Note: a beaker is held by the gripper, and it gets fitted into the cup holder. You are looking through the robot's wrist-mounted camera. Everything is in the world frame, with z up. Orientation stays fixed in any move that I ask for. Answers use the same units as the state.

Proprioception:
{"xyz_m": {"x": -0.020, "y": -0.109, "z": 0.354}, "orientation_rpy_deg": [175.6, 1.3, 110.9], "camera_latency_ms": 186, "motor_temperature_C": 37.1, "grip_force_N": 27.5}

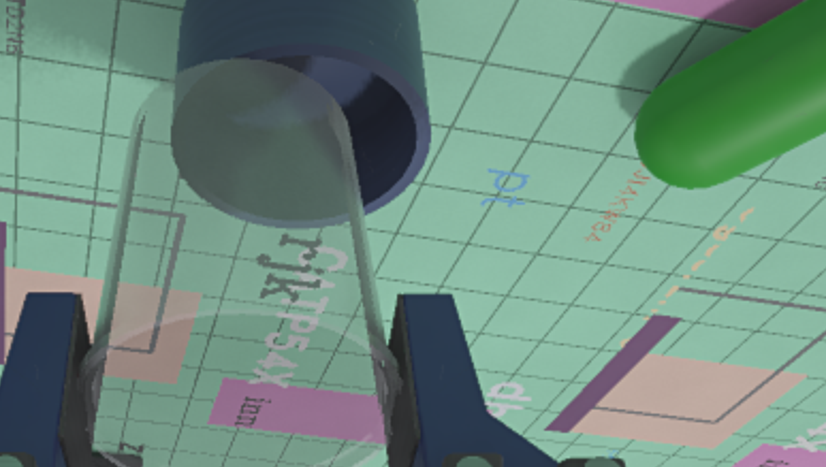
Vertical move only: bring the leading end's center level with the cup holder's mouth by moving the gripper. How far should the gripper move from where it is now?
{"x": 0.000, "y": 0.000, "z": -0.002}
